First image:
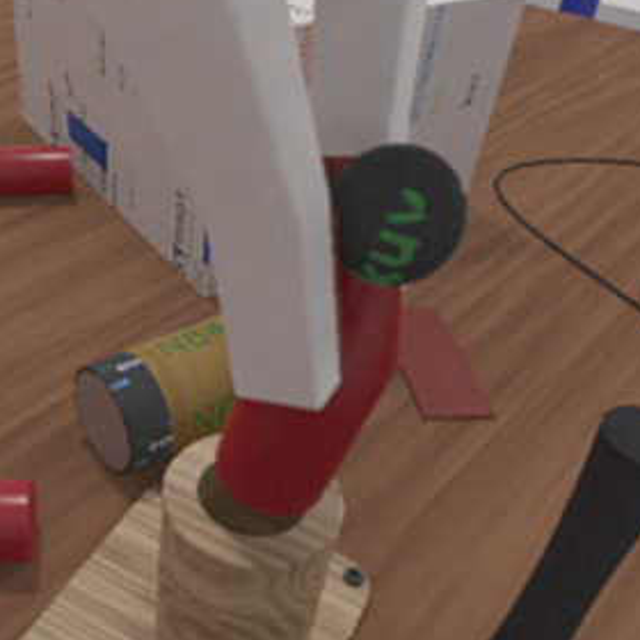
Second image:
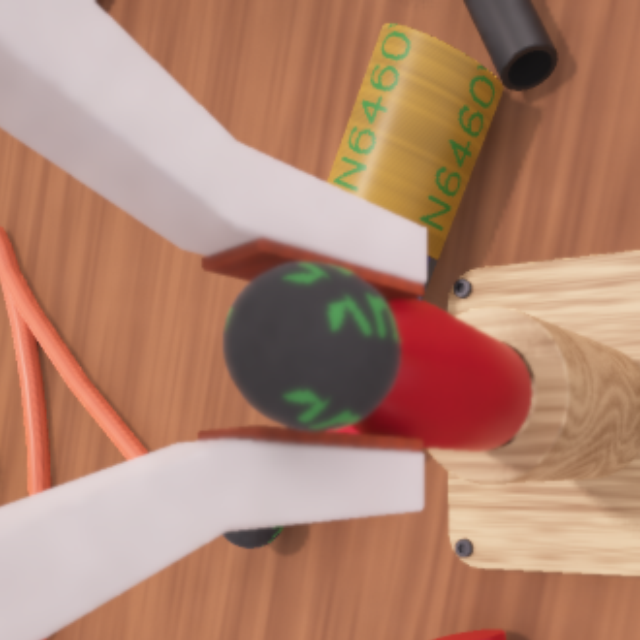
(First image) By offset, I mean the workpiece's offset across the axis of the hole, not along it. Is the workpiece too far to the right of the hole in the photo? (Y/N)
Y

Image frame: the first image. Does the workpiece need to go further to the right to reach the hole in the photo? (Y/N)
N

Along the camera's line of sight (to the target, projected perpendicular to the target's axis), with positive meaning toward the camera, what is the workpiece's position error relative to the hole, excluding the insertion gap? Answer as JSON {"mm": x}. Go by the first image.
{"mm": 1.6}

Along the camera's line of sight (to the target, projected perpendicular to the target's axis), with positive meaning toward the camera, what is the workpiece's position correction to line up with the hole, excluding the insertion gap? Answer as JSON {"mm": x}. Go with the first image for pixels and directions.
{"mm": -1.6}

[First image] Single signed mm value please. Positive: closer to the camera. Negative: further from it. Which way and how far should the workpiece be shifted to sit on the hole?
-1.6

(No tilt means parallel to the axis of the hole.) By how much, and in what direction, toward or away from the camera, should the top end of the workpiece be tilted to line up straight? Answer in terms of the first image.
3° away from the camera

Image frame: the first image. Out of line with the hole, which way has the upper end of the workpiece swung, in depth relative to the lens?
Toward the lens

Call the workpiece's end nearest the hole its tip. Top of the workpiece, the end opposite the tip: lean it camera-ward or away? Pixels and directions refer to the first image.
Away

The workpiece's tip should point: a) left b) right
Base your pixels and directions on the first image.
b

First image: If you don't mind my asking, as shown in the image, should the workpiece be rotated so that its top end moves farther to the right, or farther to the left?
Its top end should move 11° farther to the left.
